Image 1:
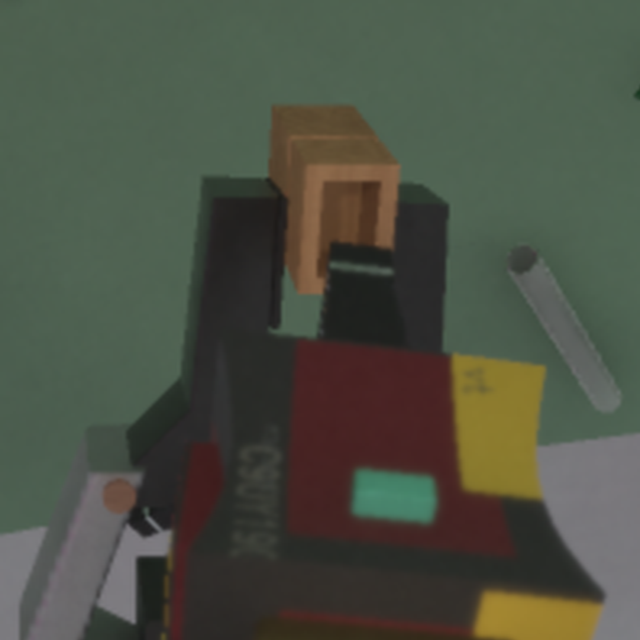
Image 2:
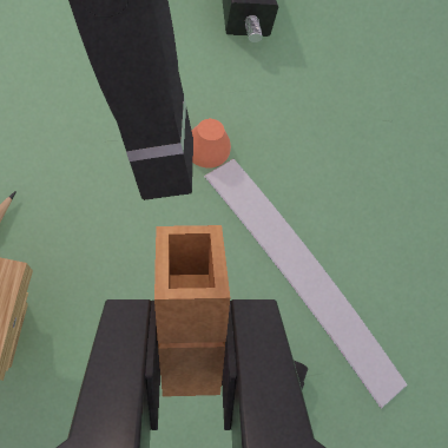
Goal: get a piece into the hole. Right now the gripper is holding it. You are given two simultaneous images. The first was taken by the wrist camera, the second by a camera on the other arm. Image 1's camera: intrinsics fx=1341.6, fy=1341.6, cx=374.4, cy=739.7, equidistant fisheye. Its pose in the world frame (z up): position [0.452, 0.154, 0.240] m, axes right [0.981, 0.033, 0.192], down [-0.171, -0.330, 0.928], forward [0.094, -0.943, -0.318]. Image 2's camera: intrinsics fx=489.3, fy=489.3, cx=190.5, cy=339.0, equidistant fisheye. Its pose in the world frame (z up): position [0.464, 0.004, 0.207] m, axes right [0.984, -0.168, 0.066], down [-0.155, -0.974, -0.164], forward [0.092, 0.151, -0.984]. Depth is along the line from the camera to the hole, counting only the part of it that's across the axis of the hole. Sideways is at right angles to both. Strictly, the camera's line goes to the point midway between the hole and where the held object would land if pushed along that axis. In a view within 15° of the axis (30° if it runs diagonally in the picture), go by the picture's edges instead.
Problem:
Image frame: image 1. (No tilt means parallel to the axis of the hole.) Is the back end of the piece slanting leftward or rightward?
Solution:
It slants leftward.

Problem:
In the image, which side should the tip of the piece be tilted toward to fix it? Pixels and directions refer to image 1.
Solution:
Left

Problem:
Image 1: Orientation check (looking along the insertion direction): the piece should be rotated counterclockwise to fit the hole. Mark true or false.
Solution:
True

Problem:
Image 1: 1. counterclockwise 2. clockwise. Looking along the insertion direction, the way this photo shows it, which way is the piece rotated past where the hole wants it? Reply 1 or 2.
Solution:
2
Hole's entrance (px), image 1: x=348, y=230
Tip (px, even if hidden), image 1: x=352, y=292
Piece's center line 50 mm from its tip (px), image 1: x=360, y=558
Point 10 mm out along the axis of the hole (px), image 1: x=365, y=259
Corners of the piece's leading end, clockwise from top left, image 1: x=331, y=241, x=388, y=247, x=373, y=341, x=318, y=335
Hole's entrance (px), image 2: x=190, y=259
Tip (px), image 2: x=169, y=170
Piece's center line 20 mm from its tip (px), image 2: x=134, y=35
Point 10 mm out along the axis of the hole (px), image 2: x=190, y=210
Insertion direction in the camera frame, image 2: [0.00, 0.61, 0.80]
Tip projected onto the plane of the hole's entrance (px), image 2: x=172, y=263
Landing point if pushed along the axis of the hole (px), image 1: x=324, y=237

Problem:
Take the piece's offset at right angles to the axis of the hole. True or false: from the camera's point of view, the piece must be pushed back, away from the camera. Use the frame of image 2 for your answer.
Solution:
True
